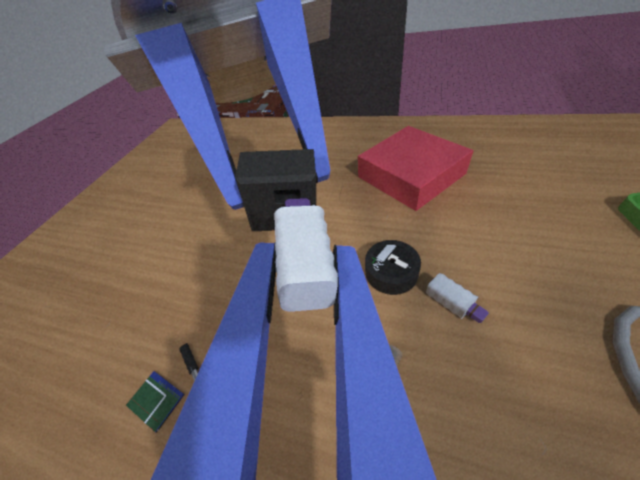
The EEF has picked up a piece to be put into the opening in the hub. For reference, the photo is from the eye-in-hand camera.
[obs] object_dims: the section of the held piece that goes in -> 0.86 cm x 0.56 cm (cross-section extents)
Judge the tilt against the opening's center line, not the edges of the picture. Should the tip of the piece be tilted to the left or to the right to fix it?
The tip should be tilted to the right.

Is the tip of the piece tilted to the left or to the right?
The tip is tilted to the left.

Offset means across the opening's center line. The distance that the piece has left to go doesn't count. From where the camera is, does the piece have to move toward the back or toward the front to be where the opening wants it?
front

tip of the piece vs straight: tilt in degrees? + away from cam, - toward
+5°

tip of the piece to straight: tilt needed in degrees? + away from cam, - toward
-5°

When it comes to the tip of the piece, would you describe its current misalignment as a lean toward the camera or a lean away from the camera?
Away

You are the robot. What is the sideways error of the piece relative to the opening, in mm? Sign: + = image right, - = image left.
+3.4 mm

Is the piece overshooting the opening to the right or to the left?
right

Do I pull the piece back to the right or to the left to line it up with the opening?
left
